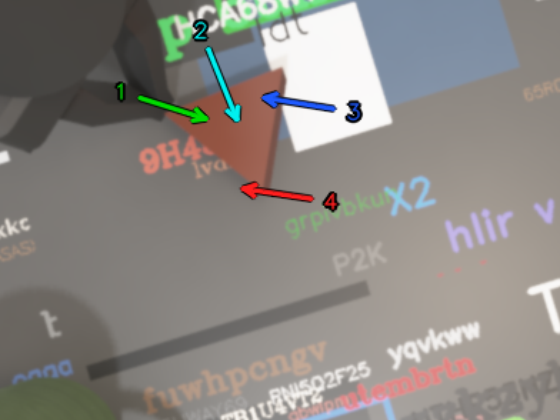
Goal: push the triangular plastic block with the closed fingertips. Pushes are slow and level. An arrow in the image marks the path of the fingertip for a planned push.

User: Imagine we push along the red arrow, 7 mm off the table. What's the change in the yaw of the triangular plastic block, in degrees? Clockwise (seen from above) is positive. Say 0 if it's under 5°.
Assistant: 31

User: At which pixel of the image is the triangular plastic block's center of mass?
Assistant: (240, 129)

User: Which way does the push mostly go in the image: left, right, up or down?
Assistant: left
